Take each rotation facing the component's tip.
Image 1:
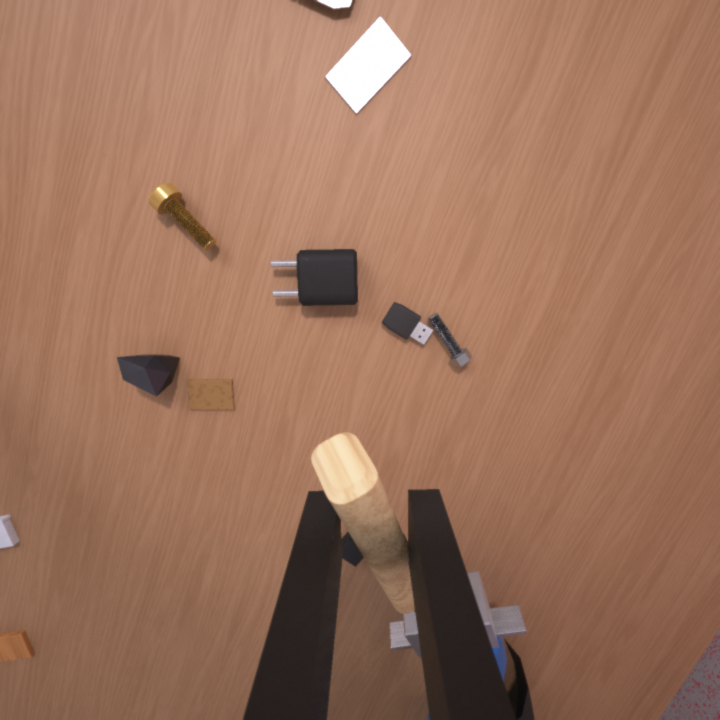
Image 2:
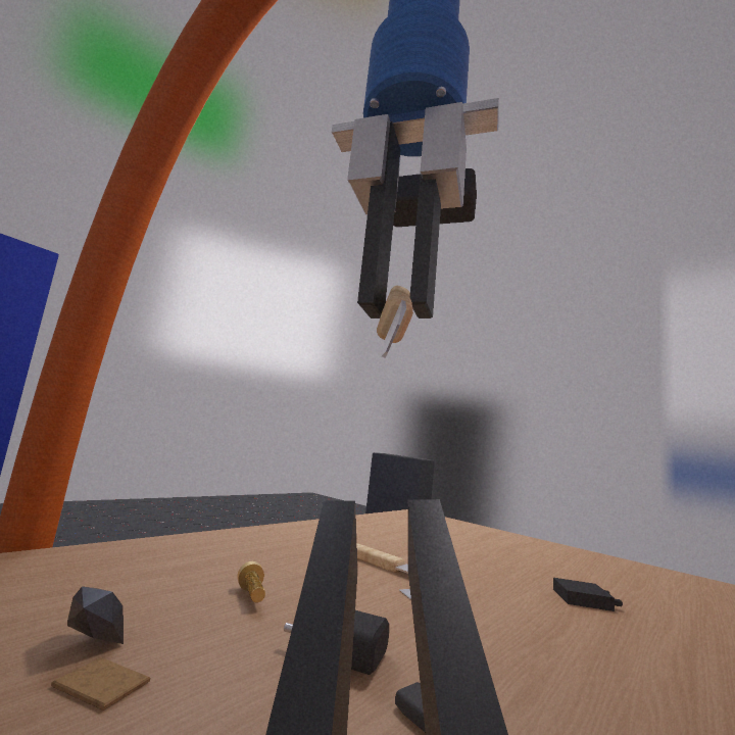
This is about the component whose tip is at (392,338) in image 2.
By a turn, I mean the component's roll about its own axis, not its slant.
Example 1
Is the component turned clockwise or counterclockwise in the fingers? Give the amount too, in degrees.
Clockwise, 25°
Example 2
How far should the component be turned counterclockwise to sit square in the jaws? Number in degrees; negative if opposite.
25
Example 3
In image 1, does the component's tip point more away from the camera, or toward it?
Away
